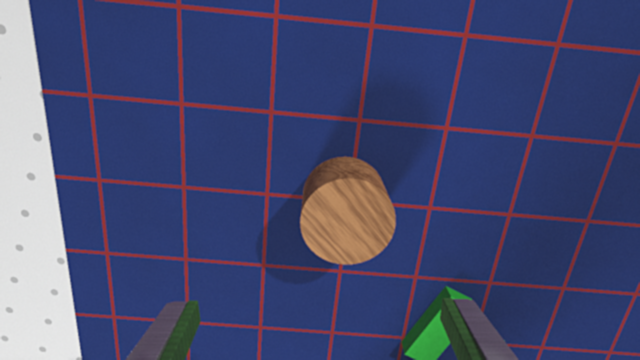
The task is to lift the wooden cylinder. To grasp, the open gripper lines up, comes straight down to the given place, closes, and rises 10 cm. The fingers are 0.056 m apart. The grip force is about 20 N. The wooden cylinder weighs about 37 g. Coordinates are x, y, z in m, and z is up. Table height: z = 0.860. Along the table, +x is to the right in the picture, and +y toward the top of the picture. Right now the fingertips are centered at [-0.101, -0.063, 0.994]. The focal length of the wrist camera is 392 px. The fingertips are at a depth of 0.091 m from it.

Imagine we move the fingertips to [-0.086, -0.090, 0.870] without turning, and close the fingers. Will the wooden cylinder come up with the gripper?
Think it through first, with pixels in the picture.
Open fingertips: [294, 203] and [395, 202]
Their height above the table: 0.010 m
Way in: clear.
The fingers overlap it by 0.026 m from their tips.
Width at the pads: 0.046 m
Once gripped, the pads press on it head-on.
Weight: about 37 g
Center of mass: [345, 208], 0.000 m horizontally from the middle of where it's gripped
The pads can hold that.
Answer: Yes.
